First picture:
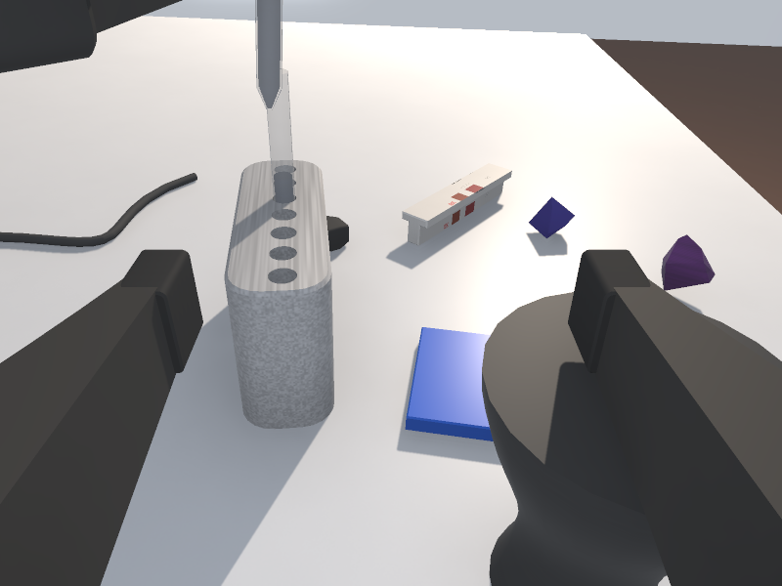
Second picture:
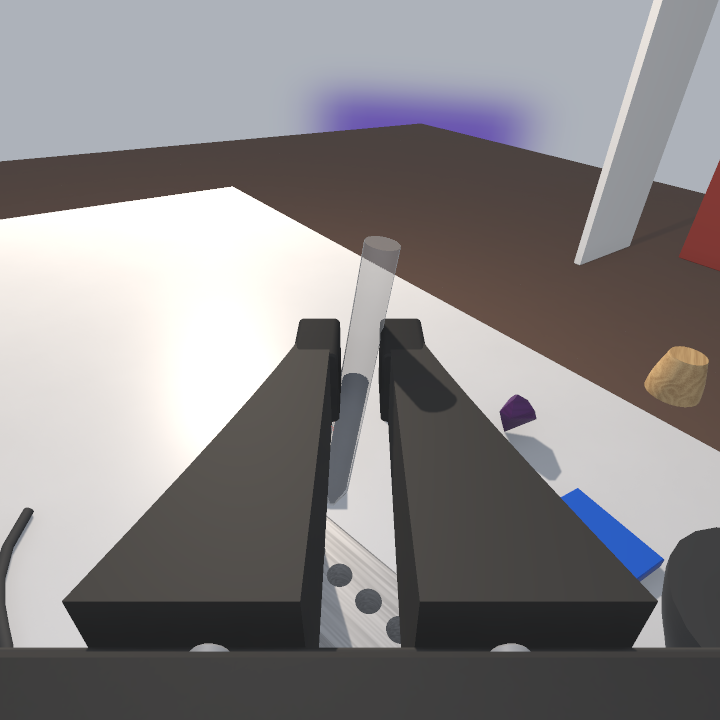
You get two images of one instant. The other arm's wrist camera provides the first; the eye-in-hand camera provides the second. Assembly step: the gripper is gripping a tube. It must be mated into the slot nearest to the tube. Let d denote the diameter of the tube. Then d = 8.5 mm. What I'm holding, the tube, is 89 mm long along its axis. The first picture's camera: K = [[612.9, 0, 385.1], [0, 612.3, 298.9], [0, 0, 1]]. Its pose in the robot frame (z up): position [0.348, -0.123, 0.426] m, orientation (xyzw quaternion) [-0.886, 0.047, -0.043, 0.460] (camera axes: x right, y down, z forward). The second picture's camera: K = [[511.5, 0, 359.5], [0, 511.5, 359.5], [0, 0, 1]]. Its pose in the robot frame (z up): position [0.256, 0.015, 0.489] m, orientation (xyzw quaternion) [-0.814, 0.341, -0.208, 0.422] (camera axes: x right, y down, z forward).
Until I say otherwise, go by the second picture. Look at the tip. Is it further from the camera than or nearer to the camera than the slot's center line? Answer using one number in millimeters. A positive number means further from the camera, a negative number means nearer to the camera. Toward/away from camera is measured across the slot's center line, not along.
0
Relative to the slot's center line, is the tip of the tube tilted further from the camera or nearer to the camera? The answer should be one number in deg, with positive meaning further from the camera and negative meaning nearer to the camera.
0
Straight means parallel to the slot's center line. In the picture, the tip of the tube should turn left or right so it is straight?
right
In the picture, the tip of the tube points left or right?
left
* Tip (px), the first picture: (269, 109)
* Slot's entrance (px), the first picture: (284, 214)
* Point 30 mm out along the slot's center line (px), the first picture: (278, 138)
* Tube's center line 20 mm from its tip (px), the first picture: (269, 50)
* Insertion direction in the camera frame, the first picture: [-0.03, 0.82, 0.57]
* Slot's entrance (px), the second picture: (339, 575)
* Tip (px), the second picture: (331, 503)
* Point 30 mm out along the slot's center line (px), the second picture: (342, 521)
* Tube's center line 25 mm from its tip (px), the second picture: (342, 447)
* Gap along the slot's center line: 39 mm
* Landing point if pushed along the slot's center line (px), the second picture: (329, 575)
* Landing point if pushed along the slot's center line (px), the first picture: (277, 211)
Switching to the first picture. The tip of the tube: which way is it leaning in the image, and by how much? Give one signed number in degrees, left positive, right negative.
4°
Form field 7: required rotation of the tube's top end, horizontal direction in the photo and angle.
Left, 4°
